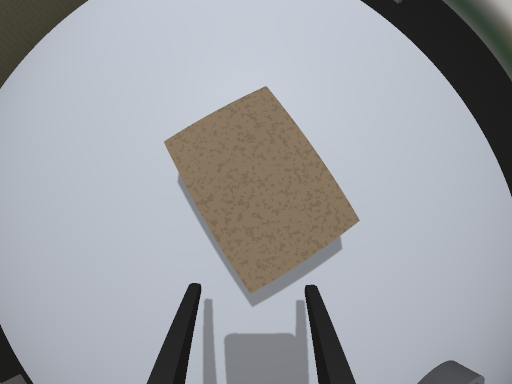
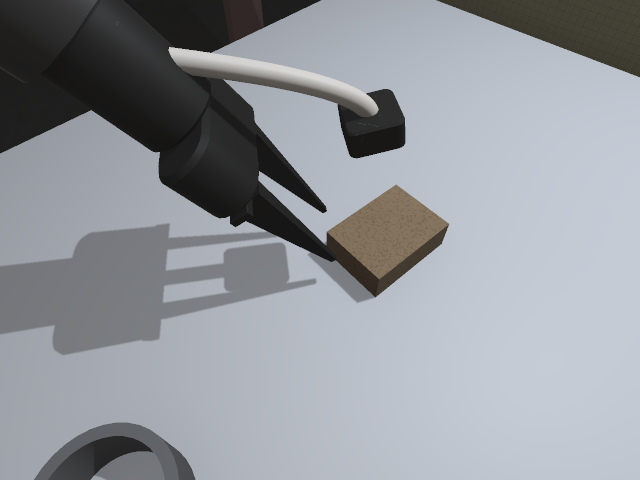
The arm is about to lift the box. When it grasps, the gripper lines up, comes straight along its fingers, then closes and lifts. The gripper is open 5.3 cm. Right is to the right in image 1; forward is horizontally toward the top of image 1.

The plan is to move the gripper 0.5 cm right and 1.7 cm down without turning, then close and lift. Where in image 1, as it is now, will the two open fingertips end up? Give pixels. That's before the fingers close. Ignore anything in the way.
(216, 279) and (307, 280)

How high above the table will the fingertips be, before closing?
1.3 cm

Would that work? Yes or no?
No

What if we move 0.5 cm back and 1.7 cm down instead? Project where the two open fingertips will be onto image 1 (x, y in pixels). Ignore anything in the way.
(207, 287) and (298, 288)
